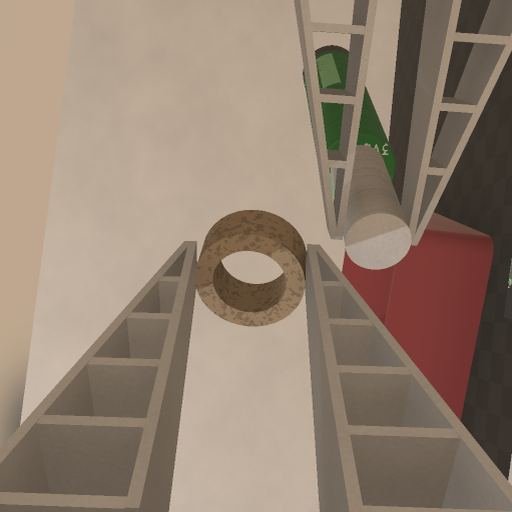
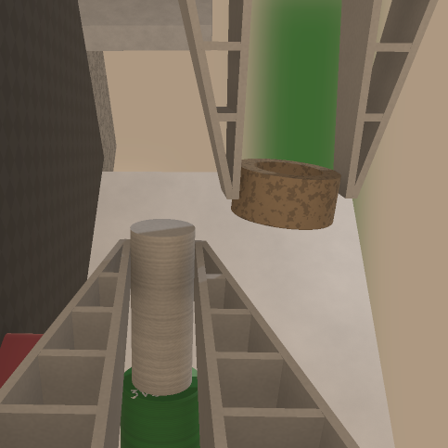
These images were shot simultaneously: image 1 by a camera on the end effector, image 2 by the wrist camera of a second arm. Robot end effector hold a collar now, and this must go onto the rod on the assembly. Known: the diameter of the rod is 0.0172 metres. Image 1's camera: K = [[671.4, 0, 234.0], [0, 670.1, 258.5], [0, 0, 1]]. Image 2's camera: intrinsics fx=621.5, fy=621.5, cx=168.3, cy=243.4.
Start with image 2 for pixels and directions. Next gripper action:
Tilt the collar's tail end 5° to the left, pivoting on its leading end. Move the collar 31 mm to the left and 8 mm nearer to the camera. Then guide it straight on.
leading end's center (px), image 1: (254, 255)
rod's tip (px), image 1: (378, 242)
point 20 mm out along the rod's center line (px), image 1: (390, 285)
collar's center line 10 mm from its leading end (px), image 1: (250, 275)
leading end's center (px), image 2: (281, 215)
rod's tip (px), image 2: (162, 227)
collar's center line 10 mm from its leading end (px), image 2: (286, 179)
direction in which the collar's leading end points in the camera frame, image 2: [-0.09, 0.95, 0.30]
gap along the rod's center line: 2 mm
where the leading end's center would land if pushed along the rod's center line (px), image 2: (280, 222)
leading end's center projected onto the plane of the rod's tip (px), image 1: (254, 251)
